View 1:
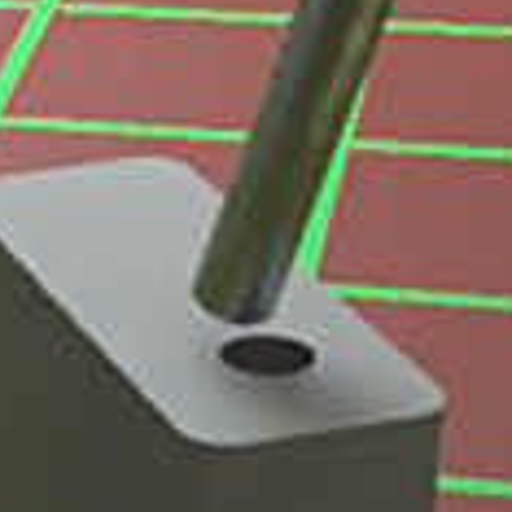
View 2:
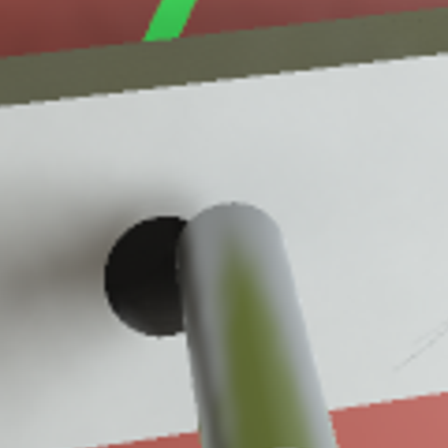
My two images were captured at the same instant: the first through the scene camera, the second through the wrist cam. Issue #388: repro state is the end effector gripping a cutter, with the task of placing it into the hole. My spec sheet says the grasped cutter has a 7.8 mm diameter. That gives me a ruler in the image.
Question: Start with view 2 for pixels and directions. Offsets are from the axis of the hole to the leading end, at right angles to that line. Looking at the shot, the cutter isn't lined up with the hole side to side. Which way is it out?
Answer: Right
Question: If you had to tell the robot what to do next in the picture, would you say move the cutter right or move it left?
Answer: I'd say move it left.
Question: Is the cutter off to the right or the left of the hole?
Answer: It's off to the right.
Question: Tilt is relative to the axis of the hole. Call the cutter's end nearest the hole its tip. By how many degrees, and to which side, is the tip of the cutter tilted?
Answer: 7° to the right
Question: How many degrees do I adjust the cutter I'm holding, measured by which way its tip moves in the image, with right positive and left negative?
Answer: -7°
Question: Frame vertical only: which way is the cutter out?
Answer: Toward the top
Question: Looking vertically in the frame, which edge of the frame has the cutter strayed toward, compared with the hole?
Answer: The top edge
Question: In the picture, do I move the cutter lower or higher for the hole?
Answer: Move it lower in the picture.
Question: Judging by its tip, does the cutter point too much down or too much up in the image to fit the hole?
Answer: up
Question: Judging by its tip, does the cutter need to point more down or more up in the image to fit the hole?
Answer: down
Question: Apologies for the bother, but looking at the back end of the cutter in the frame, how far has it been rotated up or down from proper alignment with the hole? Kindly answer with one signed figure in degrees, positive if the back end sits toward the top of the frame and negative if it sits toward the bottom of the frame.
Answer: -14°
